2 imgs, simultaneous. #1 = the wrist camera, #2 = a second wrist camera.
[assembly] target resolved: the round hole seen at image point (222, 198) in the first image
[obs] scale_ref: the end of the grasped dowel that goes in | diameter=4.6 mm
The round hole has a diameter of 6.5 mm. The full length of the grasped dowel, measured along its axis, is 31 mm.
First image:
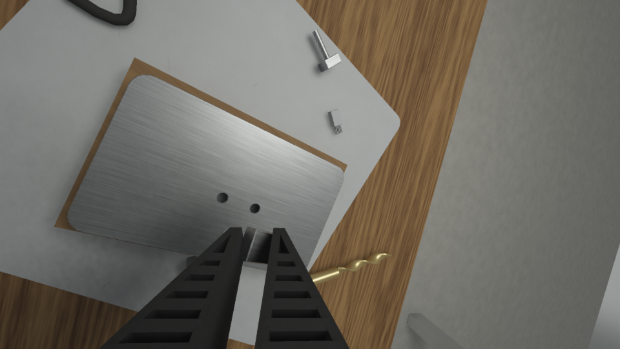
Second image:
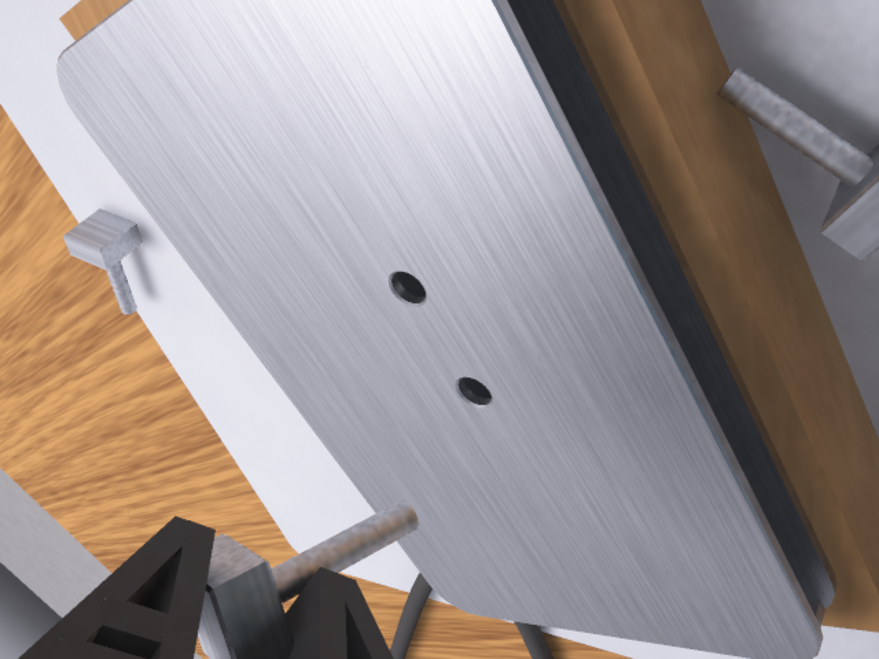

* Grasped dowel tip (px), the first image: (227,233)
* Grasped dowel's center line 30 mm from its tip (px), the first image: (262,247)
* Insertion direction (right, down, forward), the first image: [-0.42, -0.14, 0.90]
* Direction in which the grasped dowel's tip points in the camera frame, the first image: [-0.76, -0.04, 0.65]
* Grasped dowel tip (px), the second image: (408,514)
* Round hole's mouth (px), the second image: (473,392)
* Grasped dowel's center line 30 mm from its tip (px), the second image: (210,621)
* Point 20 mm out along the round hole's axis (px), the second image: (414,477)
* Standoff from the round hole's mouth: 31.3 mm
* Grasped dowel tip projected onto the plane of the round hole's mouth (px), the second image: (507,369)
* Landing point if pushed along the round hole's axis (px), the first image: (222,214)
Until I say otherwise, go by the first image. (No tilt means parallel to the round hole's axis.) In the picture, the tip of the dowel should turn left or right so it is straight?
right
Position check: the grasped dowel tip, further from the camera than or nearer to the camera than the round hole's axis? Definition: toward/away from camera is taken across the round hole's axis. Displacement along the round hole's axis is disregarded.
Further
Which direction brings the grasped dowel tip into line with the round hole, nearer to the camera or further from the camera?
Nearer
